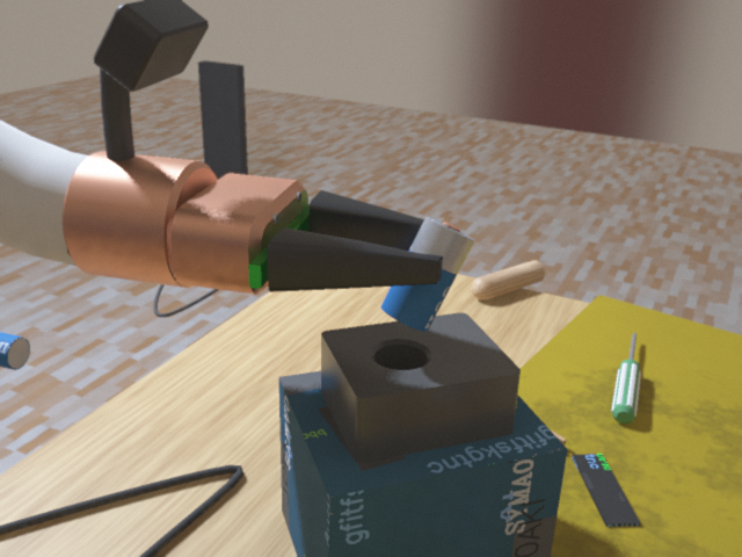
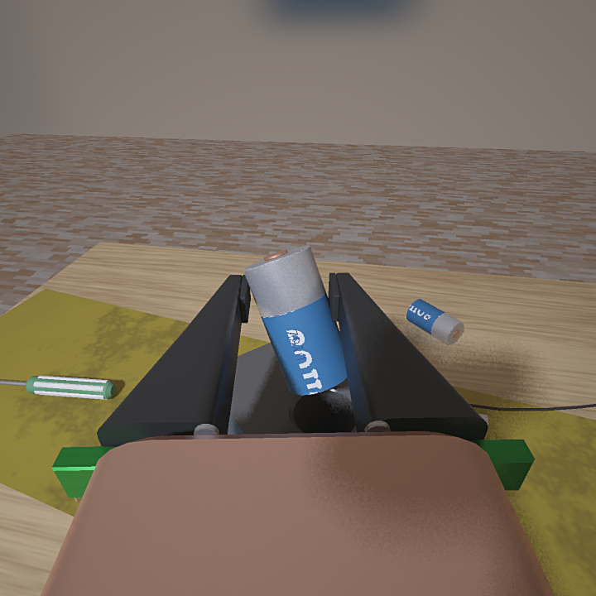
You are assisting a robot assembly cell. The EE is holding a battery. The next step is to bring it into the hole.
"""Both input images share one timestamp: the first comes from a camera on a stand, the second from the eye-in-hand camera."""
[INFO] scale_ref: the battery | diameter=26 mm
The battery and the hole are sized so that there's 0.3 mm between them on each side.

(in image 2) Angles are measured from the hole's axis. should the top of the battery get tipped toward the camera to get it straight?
yes
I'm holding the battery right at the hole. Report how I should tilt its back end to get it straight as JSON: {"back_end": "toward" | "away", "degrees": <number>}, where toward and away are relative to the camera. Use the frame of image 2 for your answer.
{"back_end": "toward", "degrees": 20}
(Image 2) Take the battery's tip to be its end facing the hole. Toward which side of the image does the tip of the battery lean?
Right
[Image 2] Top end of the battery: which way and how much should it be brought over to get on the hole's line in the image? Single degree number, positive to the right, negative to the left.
21°
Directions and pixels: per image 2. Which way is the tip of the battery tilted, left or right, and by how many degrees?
Right, 21 degrees
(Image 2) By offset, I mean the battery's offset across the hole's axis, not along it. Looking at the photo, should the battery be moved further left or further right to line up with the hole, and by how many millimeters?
Further right, 2.6 mm
